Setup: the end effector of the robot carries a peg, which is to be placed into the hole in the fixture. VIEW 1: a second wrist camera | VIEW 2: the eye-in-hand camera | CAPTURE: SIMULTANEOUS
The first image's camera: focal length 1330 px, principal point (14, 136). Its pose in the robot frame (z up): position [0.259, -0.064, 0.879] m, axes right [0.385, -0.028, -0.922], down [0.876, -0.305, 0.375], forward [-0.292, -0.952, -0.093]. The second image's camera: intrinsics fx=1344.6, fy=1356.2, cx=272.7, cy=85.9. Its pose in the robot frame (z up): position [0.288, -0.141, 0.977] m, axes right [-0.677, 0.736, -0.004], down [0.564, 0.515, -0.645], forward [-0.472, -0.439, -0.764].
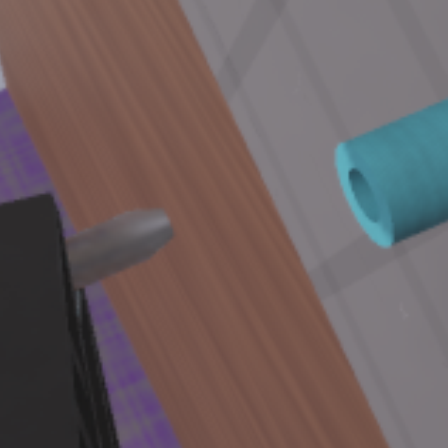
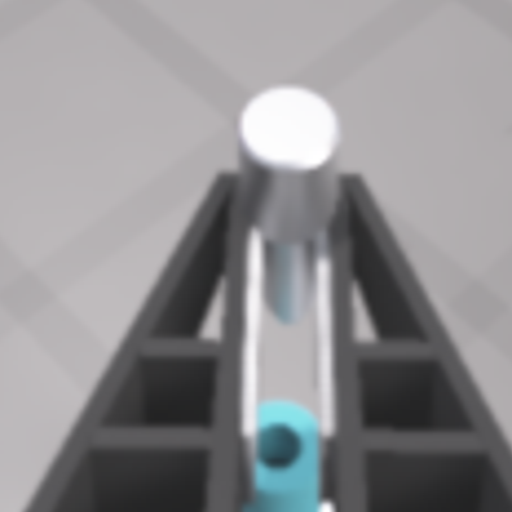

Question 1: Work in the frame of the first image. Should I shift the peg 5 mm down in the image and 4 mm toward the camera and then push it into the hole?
Yes. It's already straight, so go ahead.
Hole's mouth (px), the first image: (363, 195)
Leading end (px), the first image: (167, 222)
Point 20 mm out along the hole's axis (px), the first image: (169, 277)
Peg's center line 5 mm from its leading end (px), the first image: (119, 243)
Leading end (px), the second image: (289, 312)
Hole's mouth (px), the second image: (277, 446)
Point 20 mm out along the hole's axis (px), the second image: (277, 354)
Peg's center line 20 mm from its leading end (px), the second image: (288, 199)
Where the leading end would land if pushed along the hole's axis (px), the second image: (288, 393)
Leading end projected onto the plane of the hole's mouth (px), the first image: (330, 154)
